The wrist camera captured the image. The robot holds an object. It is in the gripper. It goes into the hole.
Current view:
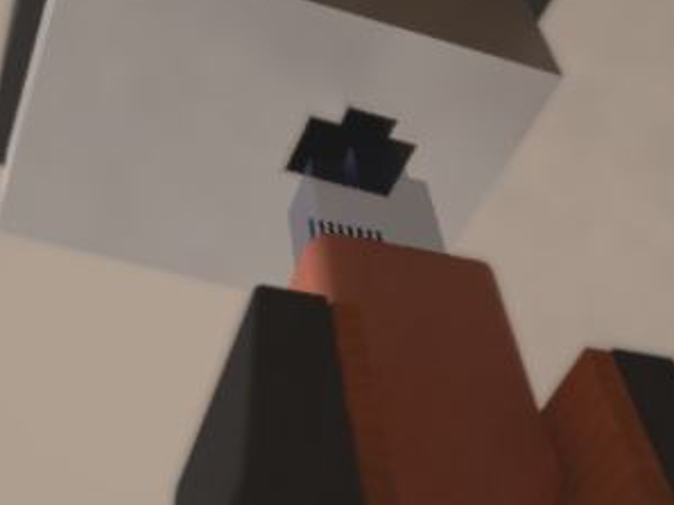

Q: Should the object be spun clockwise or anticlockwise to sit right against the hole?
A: clockwise
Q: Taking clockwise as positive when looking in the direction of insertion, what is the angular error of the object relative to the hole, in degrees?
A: -4°
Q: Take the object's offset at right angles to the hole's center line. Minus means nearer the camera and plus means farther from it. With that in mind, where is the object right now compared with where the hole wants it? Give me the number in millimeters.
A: -4.7 mm
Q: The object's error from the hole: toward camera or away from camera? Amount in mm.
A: Toward camera, 4.7 mm.
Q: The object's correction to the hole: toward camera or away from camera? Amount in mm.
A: Away from camera, 4.7 mm.
